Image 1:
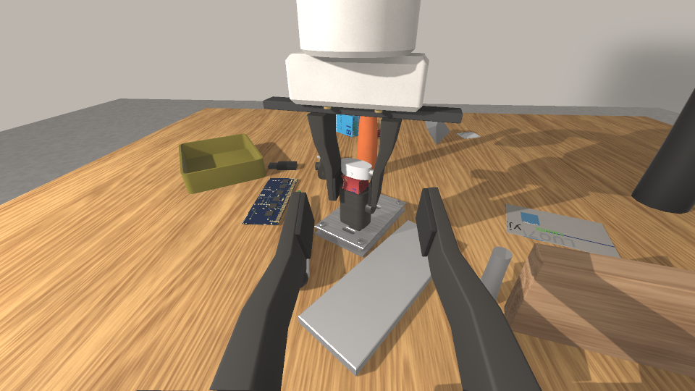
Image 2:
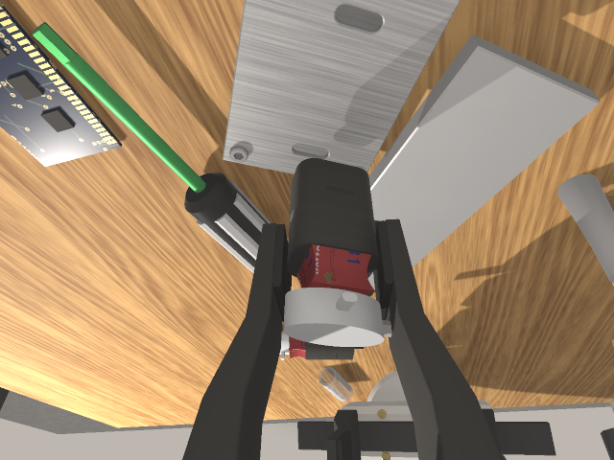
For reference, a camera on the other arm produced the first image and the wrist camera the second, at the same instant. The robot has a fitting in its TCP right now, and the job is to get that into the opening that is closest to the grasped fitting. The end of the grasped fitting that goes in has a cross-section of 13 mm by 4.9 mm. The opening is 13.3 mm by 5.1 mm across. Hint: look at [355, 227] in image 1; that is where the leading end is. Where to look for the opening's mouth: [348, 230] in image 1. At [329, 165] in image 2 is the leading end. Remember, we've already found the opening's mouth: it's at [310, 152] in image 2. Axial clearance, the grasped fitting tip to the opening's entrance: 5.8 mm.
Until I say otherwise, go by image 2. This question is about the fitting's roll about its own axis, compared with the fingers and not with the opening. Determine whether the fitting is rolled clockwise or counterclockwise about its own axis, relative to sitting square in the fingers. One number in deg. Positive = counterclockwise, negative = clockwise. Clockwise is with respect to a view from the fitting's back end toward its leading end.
-19.7
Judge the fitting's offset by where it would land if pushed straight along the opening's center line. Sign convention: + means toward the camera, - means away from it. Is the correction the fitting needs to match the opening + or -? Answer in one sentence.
The correction is +.
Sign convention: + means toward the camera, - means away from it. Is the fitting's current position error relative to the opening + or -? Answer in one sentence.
The error is -.
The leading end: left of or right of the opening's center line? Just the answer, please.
Right
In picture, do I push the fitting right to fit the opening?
No
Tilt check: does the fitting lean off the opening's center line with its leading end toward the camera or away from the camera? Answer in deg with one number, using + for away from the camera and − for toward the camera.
0.0
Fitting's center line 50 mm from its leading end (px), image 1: [356, 177]
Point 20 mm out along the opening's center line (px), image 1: [348, 212]
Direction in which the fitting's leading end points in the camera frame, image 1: [0.00, 0.85, 0.53]
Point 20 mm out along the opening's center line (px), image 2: [310, 192]
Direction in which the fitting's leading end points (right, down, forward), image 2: [0.01, -0.79, 0.61]
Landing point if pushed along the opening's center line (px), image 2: [328, 154]
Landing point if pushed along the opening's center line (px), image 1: [355, 232]
